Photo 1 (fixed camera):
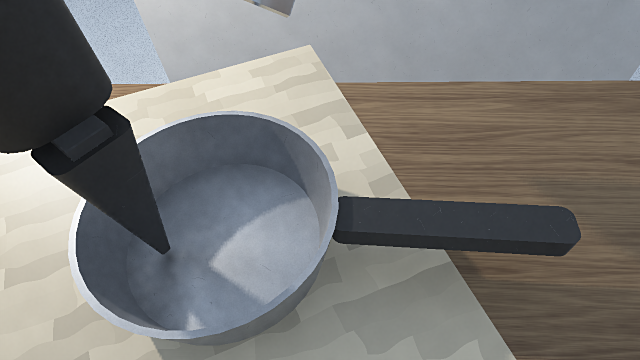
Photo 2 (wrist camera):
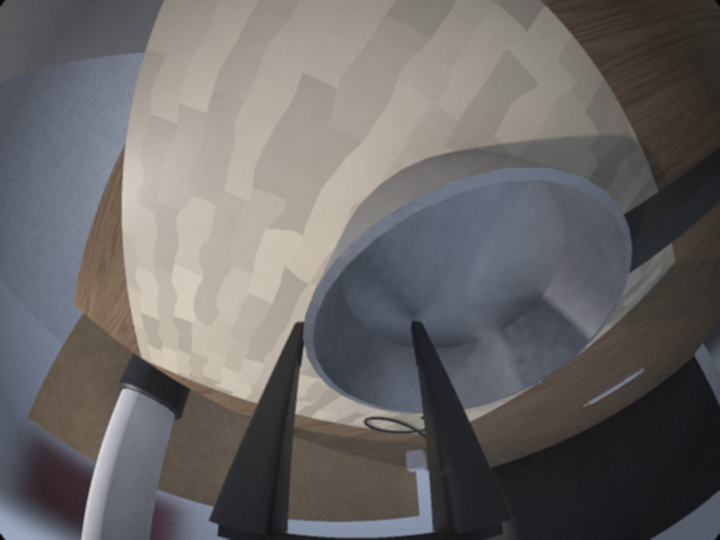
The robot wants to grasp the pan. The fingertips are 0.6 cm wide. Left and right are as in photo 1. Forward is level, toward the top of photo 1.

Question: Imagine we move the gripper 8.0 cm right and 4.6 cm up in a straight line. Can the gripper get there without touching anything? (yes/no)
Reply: no
